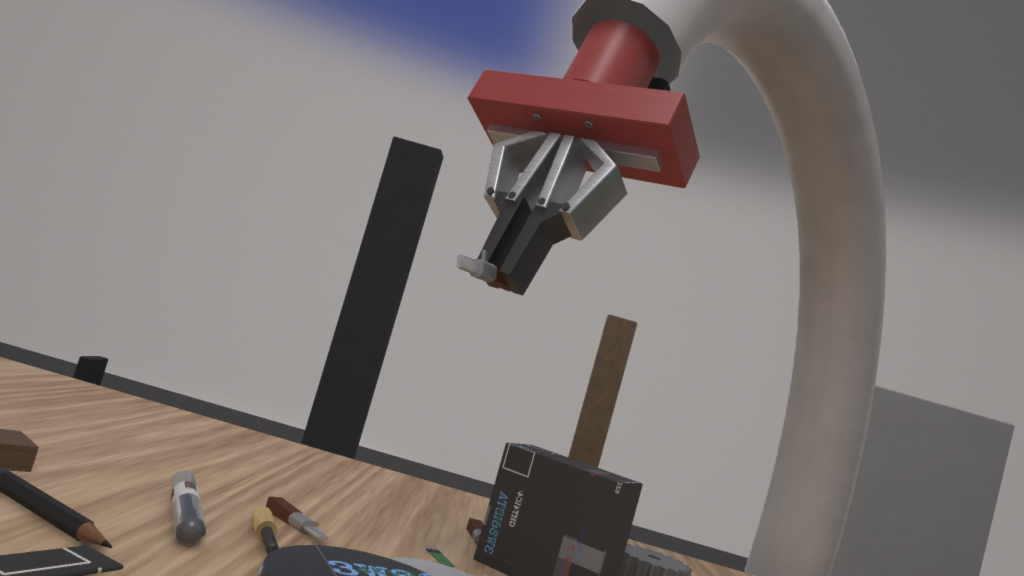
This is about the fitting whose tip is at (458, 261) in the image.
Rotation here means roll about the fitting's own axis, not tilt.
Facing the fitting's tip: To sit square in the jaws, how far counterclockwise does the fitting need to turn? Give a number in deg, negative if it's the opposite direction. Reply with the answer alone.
-13

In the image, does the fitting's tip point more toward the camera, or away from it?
toward
